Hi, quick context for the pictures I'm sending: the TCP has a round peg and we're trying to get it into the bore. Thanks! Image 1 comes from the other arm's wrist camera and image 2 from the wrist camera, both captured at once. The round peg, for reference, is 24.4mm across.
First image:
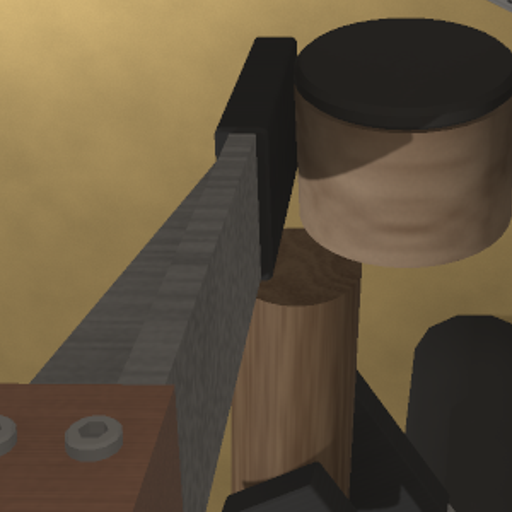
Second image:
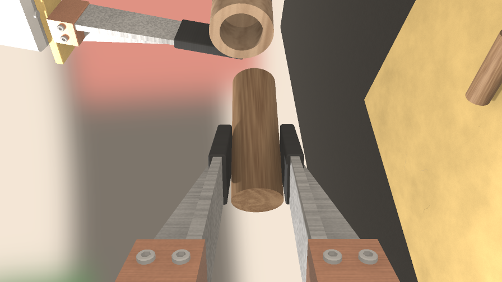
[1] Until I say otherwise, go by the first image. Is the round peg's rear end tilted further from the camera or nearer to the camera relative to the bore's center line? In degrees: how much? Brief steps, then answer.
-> Leading end at [296, 265]
30 mm back along its center line: [293, 388]
If it were straight, that would be at [302, 391]
The difference has a component of 2.9 px further from the camera
At about 3.4 px/mm, that's 2.9 / 3.4 = 0.9 mm
Its rear end leans asin(0.9 / 30) = 2° that way, so its leading end points nearer to the camera
So: 2° further
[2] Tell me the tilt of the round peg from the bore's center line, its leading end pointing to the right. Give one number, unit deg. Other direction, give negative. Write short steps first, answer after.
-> Leading end at [296, 265]
30 mm back along its center line: [293, 388]
If it were straight, that would be at [302, 391]
The difference has a component of 8.9 px to the left
At about 5.07 px/mm, that's 8.9 / 5.07 = 1.8 mm
Its rear end leans asin(1.8 / 30) = 3° that way, so its leading end points to the right
So: 3
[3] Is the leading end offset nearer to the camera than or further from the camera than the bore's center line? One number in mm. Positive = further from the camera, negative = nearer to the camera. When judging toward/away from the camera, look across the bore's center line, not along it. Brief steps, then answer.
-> The first image: leading end at [296, 265], bore at [405, 206]
The second image: leading end at [253, 83], bore at [241, 32]
Let g be the gap along the axis, d the offset away from the first image's camera, and s the offset to the right in the first image
s ≈ -19.7 mm
In the first image it looks 11.0 mm out along the axis: 0.85 g - 0.53 d - 0.03 s = 11.0
In the second image it looks 7.9 mm across the axis (right is positive): 0.99 d + 0.13 s = 7.9
Solving: g = 18.8 mm, d = 10.6 mm
So: 10.6
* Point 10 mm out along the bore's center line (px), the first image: [405, 255]
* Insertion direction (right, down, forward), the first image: [0.00, -0.90, -0.44]
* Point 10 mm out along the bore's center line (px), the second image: [241, 43]
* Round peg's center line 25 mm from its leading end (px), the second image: [254, 117]
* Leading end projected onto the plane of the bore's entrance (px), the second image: [253, 62]
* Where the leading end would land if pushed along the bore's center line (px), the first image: [292, 178]
